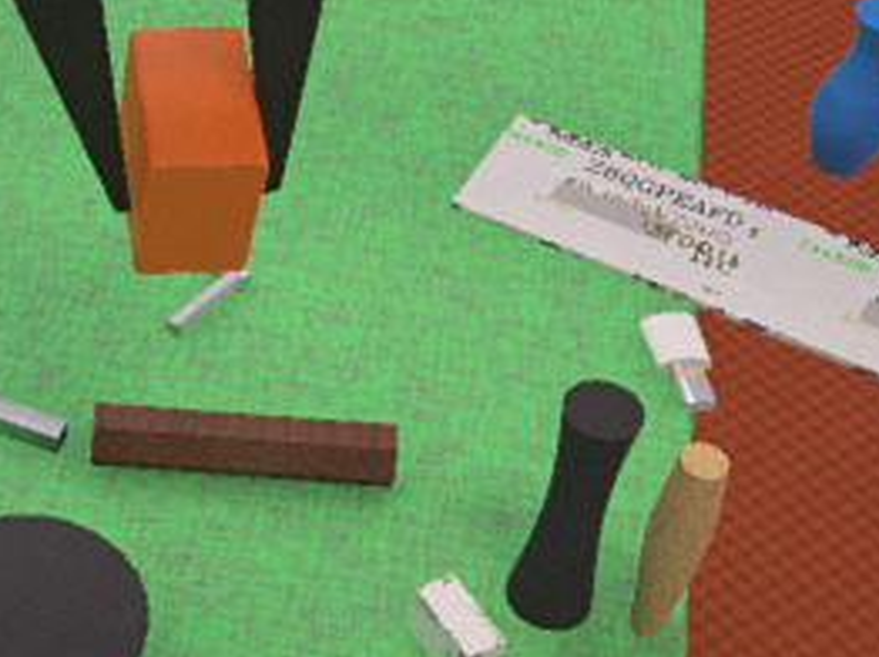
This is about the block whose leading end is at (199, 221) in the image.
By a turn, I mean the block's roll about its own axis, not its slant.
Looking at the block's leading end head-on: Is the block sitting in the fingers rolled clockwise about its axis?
yes
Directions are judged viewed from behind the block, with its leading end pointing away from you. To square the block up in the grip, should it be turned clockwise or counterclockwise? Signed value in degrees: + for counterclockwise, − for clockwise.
-10
